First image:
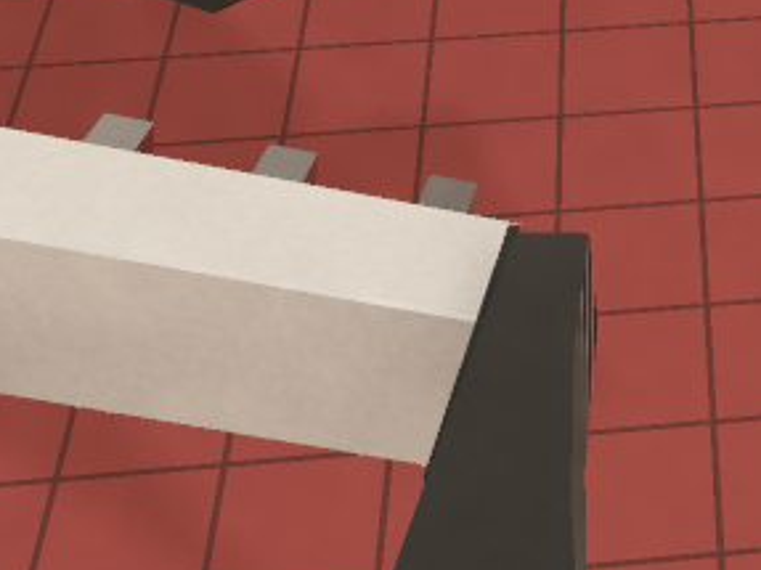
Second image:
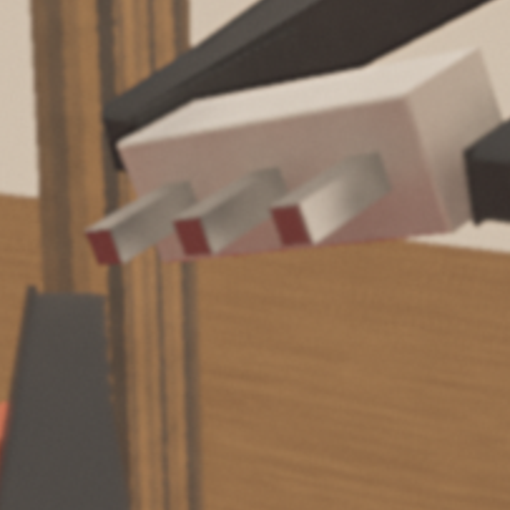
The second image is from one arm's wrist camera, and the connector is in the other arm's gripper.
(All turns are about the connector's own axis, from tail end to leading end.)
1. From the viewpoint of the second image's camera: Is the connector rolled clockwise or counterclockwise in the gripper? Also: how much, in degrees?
counterclockwise, 12.6 deg

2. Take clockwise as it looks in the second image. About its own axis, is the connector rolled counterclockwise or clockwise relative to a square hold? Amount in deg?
counterclockwise, 12.6 deg

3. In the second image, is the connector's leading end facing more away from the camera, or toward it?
toward

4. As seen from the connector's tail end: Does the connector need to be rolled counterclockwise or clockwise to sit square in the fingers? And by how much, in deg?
counterclockwise, 12.6 deg

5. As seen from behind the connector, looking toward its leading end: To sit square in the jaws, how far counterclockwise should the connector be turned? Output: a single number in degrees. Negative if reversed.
12.6
